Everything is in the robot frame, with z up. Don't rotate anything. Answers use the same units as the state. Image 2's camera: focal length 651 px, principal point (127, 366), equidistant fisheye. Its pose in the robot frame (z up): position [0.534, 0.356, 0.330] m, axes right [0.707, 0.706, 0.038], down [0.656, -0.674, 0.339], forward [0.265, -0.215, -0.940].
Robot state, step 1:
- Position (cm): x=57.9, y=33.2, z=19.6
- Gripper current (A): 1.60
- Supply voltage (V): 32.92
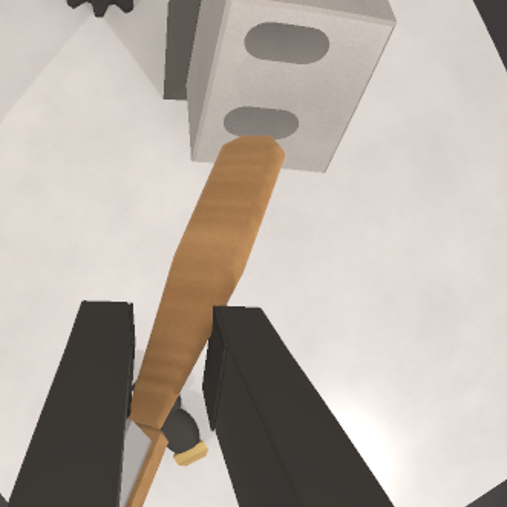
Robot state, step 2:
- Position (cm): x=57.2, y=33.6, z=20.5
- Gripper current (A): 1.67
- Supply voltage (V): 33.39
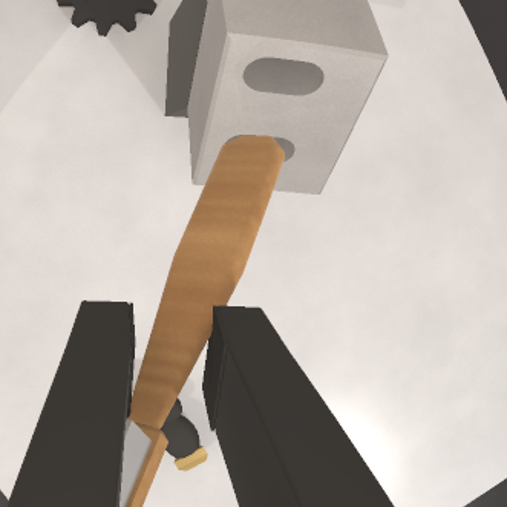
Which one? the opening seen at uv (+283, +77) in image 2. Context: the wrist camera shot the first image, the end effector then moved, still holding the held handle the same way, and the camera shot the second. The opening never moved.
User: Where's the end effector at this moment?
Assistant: x=57.2, y=33.6, z=20.5
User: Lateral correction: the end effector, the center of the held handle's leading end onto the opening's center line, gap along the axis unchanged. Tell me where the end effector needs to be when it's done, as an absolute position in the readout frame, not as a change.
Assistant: x=58.2, y=34.2, z=20.3
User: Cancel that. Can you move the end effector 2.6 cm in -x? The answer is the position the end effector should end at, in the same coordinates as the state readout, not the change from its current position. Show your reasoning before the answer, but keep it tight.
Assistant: Now at x=57.2, y=33.6, z=20.5
Move by x=-2.6, y=0.0, z=0.0
x: 57.2 - 2.6 = 54.6
y: 33.6 + 0.0 = 33.6
z: 20.5 + 0.0 = 20.5
Answer: x=54.6, y=33.6, z=20.5
